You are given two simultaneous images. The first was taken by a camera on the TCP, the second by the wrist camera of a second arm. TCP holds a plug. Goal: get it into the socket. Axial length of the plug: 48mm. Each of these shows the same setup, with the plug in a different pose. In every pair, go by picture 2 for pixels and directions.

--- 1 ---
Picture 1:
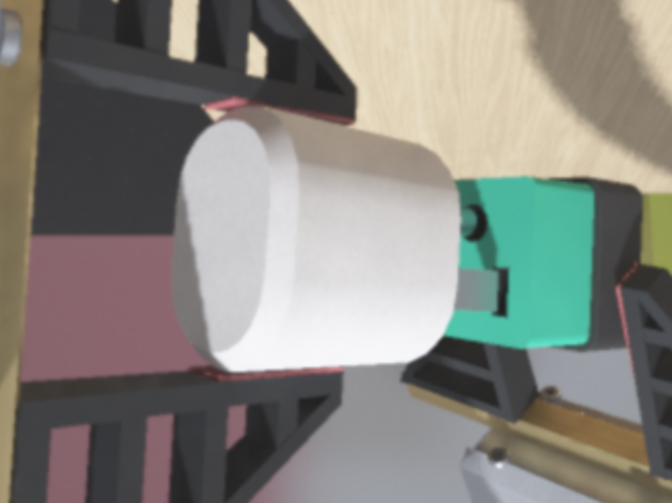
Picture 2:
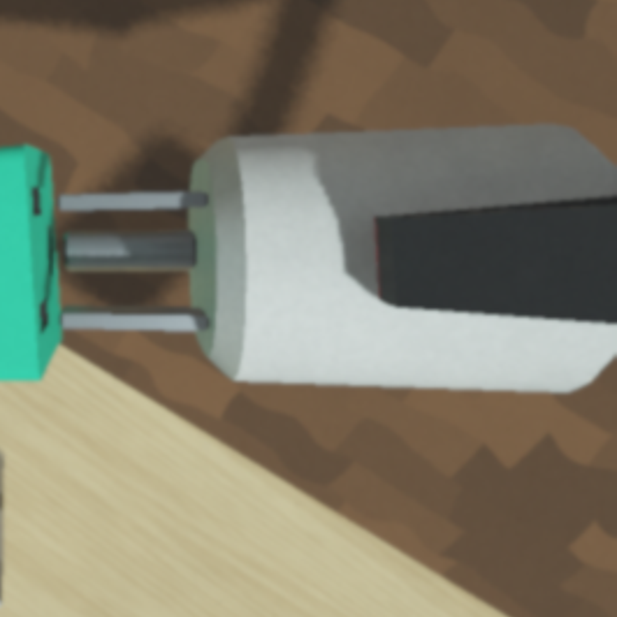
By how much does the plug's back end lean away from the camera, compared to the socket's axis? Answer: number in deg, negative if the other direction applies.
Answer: 2

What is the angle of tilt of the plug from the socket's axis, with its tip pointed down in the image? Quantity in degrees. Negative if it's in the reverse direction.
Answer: -3

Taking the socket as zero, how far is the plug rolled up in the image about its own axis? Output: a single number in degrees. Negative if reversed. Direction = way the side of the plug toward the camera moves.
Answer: -1

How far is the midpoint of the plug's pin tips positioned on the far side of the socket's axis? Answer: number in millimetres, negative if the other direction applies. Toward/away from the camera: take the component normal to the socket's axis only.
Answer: 0.1

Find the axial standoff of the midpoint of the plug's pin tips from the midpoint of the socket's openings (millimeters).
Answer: 1.9

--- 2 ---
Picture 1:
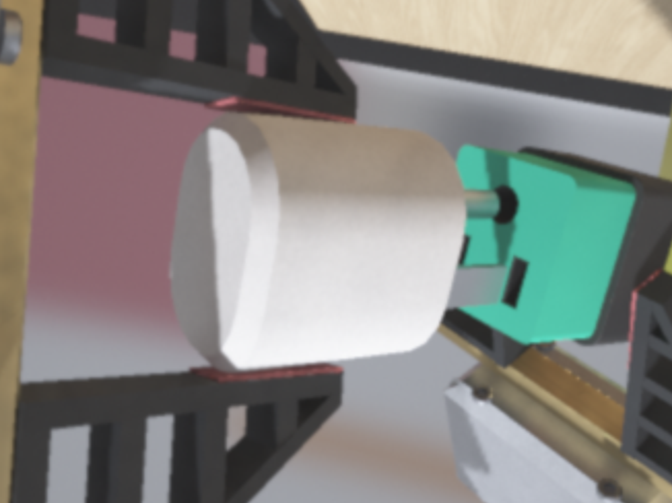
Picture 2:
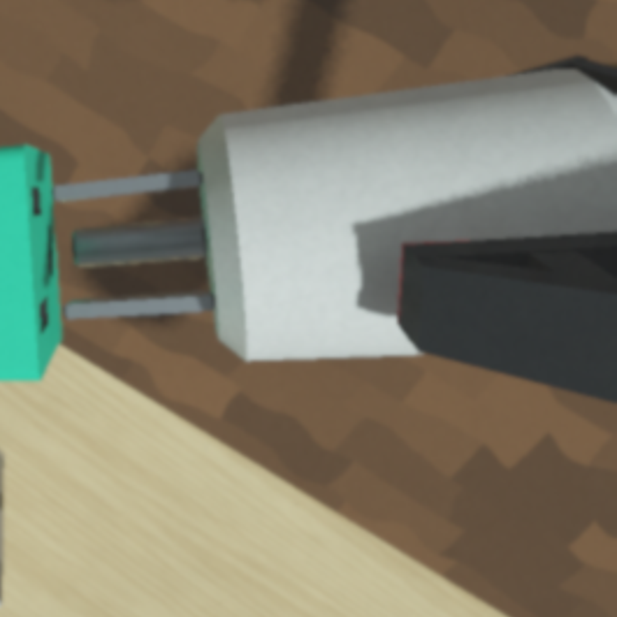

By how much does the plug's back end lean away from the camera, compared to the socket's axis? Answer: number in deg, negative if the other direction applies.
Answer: -3

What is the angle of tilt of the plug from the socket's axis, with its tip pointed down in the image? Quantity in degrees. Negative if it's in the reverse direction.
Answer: 2

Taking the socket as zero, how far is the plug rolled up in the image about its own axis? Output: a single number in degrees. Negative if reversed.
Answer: 2

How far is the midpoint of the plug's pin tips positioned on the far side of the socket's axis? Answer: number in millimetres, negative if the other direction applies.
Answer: -0.2

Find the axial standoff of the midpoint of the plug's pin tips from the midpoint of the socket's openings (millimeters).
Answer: 2.6
